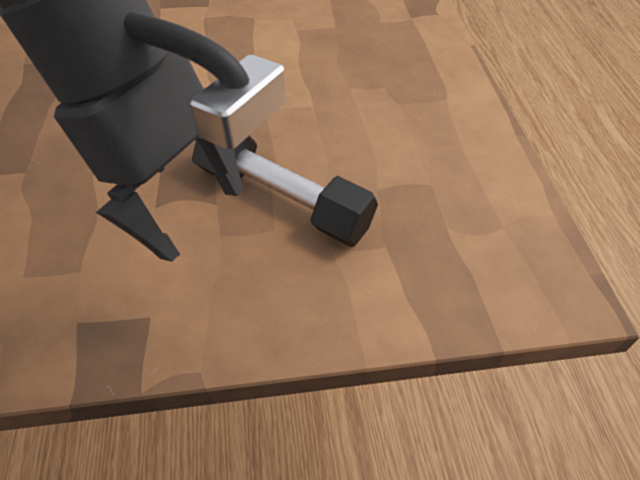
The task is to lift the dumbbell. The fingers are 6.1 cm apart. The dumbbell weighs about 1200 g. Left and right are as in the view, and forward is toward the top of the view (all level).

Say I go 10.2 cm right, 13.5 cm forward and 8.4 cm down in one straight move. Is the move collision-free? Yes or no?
No
